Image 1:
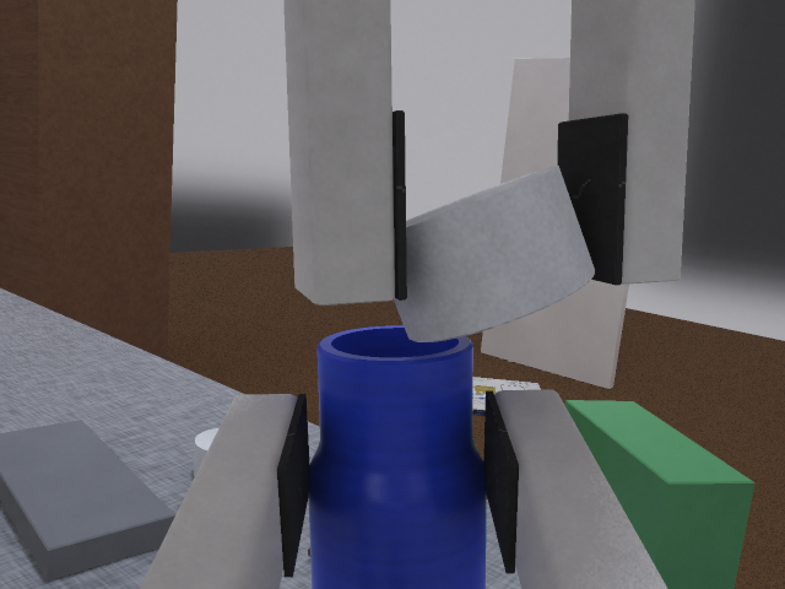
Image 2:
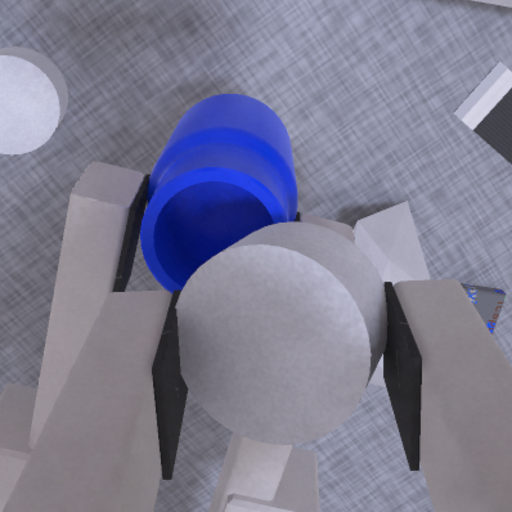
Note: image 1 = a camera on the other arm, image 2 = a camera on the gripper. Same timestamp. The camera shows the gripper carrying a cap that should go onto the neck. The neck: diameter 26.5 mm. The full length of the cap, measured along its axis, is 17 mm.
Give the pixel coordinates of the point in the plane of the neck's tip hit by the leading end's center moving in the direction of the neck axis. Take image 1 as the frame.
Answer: [499, 348]

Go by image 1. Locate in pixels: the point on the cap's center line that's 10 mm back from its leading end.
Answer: [478, 245]

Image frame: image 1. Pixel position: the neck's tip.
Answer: [395, 341]

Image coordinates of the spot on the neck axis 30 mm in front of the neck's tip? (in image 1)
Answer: [392, 162]

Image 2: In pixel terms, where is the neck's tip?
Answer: [215, 240]

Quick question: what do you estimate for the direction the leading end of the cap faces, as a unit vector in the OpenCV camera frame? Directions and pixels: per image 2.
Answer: [0.32, -0.17, 0.93]

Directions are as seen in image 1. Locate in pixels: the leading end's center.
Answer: [499, 303]

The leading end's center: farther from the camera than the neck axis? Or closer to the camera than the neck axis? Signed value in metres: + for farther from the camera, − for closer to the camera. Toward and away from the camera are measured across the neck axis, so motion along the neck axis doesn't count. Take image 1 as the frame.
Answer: -0.005

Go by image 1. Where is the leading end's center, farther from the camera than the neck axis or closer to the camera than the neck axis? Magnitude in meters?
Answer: 0.005 m closer

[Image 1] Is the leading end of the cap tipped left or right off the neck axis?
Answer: right

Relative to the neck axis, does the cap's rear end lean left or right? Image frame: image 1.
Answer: left

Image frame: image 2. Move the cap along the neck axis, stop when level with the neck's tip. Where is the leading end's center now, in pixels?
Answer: [298, 293]

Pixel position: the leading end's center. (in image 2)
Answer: [299, 311]

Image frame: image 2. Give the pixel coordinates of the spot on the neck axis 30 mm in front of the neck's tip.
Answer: [200, 317]

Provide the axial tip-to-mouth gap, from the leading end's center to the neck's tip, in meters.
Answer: 0.007

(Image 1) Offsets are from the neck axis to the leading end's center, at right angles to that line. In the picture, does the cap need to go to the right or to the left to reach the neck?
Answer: It needs to go to the left.

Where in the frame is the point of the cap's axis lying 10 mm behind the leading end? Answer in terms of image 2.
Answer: [281, 330]

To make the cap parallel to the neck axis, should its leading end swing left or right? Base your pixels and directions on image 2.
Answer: left
